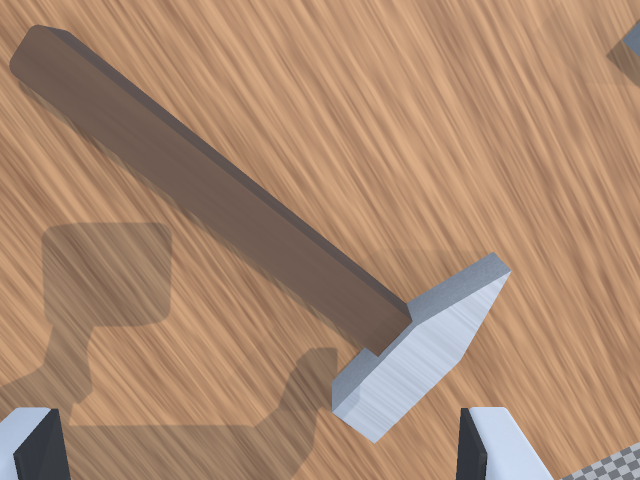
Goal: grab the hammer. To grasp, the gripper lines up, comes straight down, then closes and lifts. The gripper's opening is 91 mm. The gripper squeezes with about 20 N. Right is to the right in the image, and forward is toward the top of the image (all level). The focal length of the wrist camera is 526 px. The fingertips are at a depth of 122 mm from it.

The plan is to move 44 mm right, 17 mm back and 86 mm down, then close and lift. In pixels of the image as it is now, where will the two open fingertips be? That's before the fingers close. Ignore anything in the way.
[285, 340] and [516, 339]

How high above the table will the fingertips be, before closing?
13 mm

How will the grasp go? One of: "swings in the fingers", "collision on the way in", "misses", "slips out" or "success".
success

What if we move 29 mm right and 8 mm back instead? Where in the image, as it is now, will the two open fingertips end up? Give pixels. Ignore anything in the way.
[191, 474] and [579, 474]

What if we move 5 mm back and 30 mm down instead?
[117, 390] and [432, 389]

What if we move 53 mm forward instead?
[30, 225] and [477, 221]

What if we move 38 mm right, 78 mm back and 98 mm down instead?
[277, 449] and [479, 449]
